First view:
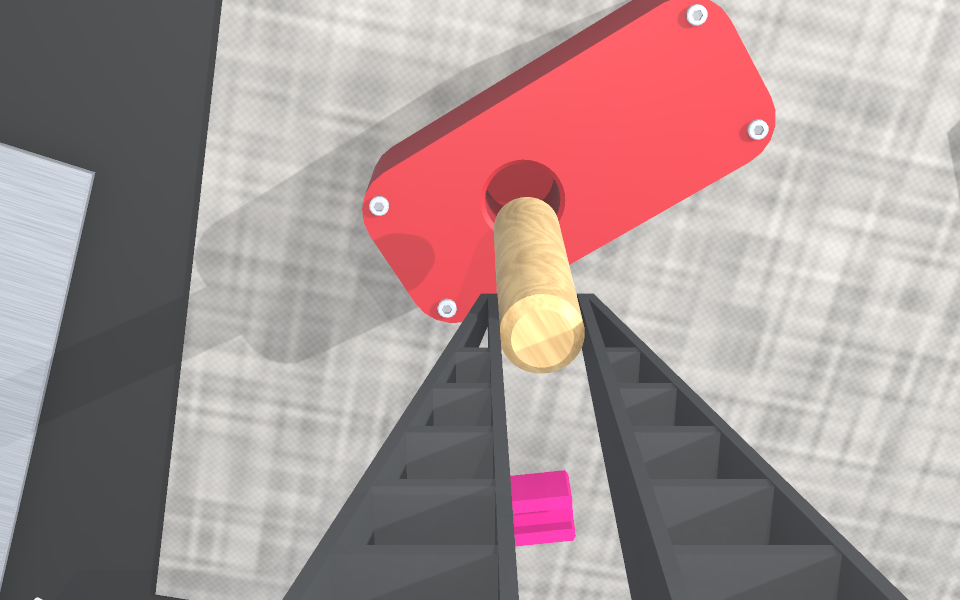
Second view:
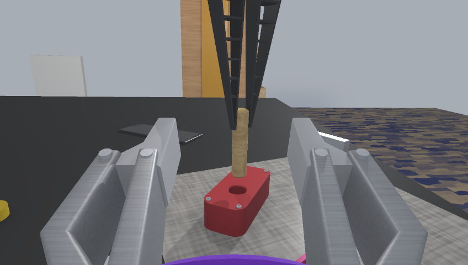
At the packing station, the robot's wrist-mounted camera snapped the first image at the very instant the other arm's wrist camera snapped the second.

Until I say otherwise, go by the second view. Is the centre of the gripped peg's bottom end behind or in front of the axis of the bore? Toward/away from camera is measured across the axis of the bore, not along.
in front
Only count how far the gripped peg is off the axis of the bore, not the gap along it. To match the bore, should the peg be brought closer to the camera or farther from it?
Farther
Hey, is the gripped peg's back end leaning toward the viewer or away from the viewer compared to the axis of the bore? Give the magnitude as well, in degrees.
0°
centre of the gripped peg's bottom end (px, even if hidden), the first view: (526, 226)
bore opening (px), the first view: (522, 201)
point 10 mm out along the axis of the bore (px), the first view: (524, 214)
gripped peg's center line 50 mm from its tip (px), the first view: (539, 315)
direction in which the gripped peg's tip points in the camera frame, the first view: [0.00, -0.34, 0.94]
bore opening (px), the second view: (237, 189)
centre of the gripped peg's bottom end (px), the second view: (238, 175)
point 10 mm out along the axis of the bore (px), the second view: (237, 179)
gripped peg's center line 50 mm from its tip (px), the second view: (240, 120)
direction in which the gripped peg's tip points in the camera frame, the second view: [-0.03, 0.96, 0.28]
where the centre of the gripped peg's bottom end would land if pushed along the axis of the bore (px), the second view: (238, 190)
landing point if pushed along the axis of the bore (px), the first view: (523, 207)
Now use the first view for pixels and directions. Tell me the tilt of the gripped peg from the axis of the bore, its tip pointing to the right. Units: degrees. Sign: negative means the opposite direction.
0
